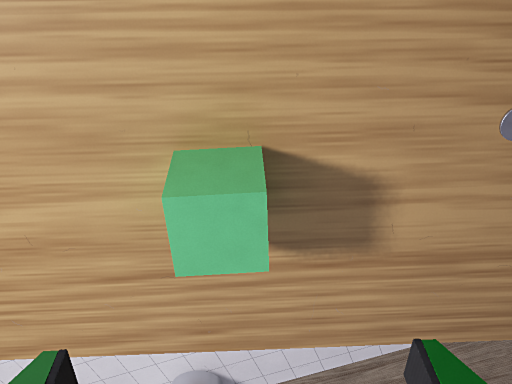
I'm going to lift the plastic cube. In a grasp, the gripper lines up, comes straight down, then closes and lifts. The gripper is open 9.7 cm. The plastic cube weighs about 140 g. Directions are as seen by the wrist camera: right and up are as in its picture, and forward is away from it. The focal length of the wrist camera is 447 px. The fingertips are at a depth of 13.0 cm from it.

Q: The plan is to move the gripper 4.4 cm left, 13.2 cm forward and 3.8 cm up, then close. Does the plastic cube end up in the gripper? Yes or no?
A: No
